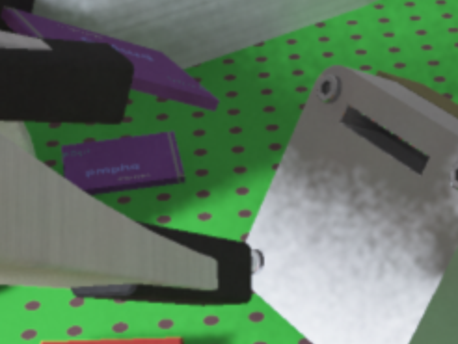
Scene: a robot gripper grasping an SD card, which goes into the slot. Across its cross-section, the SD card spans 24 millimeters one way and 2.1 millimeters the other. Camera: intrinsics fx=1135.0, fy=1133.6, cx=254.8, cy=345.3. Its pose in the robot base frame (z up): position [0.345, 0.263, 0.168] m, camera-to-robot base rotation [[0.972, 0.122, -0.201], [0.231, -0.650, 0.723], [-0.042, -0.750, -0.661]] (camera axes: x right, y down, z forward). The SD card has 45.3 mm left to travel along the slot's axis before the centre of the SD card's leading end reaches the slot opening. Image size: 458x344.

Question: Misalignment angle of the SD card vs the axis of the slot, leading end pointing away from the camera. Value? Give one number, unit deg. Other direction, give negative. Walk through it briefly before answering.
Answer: If it were straight, the SD card would be seen about 53° from end-on
It's seen about 59° from end-on
Its rear end leans 59 - 53 = 6° away from the camera, so its leading end points toward the camera
Final answer: -6
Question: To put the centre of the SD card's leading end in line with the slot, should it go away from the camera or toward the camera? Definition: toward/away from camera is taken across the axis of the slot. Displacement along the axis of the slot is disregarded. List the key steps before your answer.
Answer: Leading end at [188, 80], slot at [382, 139]
Gap along the axis ≈ 45.3 mm
Pushed straight in, it lands at [357, 124]
Its miss has a component of 27.9 px away from the camera
Scale that way ≈ 3.57 px/mm
Offset = 27.9 / 3.57 = 7.8 mm
Final answer: toward
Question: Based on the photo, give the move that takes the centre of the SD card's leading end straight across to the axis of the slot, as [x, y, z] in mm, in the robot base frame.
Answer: [6.0, -5.3, 0.2]
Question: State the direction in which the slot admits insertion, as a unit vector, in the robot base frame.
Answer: [0.58, 0.64, -0.51]
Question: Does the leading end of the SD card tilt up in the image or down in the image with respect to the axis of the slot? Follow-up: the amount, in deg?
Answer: down, 1°
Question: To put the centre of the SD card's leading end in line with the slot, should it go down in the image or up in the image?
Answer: down
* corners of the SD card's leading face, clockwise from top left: [162, 52], [220, 100], [215, 111], [158, 62]
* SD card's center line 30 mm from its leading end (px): [35, 38]
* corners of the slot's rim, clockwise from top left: [347, 104], [429, 157], [420, 175], [339, 122]
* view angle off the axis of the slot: 43°
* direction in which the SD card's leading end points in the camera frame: [0.80, 0.09, 0.60]
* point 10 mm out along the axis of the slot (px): [349, 130]
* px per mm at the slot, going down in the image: 5.0
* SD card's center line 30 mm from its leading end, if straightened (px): [44, 44]
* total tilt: 7°
